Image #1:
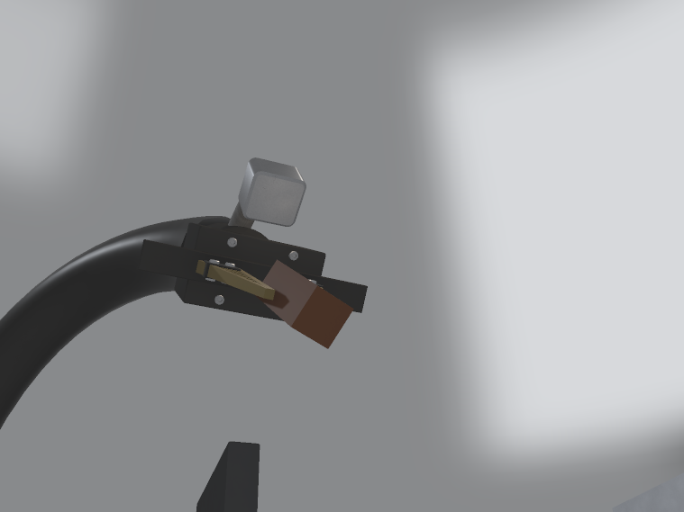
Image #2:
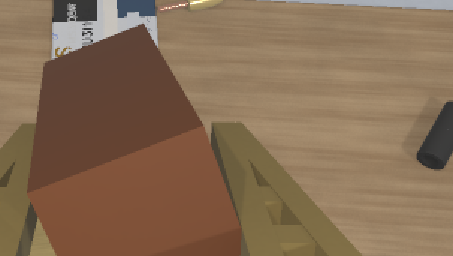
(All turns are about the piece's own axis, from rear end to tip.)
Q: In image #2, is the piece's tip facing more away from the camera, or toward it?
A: away
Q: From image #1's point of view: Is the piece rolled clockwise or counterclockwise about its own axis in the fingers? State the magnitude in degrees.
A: clockwise, 20.2°
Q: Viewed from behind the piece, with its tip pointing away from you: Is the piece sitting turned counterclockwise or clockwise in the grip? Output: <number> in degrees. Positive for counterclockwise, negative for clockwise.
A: 20.2
